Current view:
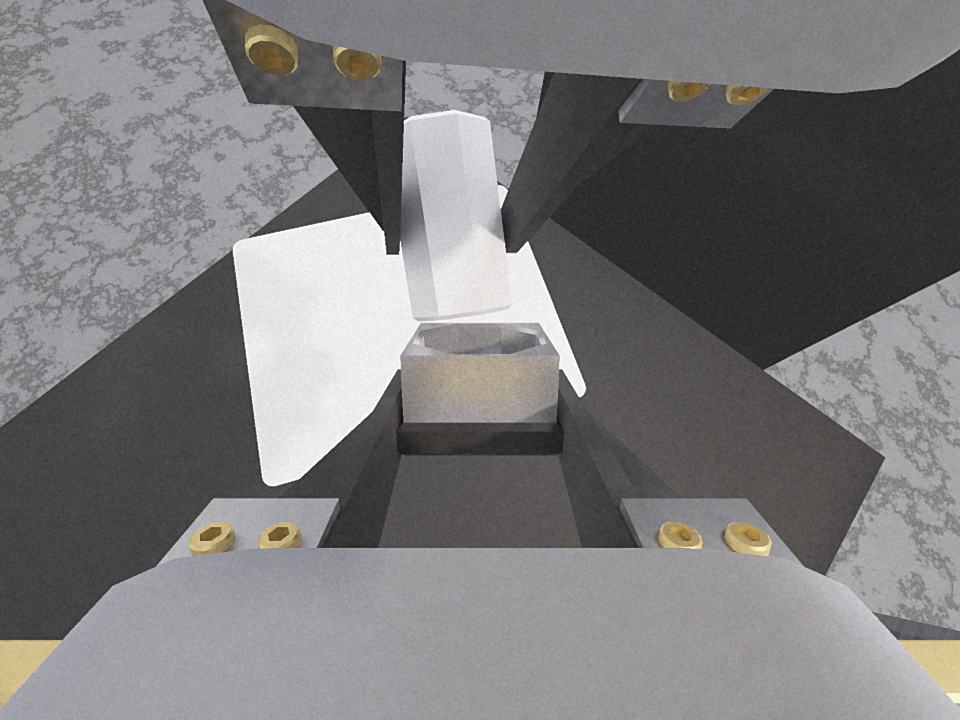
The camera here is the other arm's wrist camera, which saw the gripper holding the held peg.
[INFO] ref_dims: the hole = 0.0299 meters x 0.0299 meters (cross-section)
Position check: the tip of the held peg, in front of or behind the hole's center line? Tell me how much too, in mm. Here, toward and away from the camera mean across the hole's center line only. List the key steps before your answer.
Leading end at (463, 314), hole at (480, 336)
Gap along the axis ≈ 3.9 mm
Pushed straight in, it lands at (463, 328)
Its miss has a component of 8.2 px away from the viewer
Scale that way ≈ 0.86 px/mm
Offset = 8.2 / 0.86 = 9.5 mm
Answer: Behind, 9.5 mm

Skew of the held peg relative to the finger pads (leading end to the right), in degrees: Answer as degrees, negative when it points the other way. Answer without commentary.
6

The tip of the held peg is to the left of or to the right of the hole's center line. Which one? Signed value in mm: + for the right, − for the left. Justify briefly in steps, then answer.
Leading end at (463, 314), hole at (480, 336)
Gap along the axis ≈ 3.9 mm
Pushed straight in, it lands at (463, 328)
Its miss has a component of 16.1 px to the left
Scale that way ≈ 3.8 px/mm
Offset = 16.1 / 3.8 = 4.2 mm
Answer: -4.2

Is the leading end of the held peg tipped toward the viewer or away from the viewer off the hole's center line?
Toward

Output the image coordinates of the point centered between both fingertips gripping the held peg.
(449, 239)

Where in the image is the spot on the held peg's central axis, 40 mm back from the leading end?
(441, 158)

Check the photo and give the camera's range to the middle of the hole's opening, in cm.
11.1 cm

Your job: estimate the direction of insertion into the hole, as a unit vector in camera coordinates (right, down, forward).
[0.00, 0.96, 0.29]

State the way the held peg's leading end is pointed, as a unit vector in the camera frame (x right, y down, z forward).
[0.13, 0.98, 0.17]

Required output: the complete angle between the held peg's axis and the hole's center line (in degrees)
10°
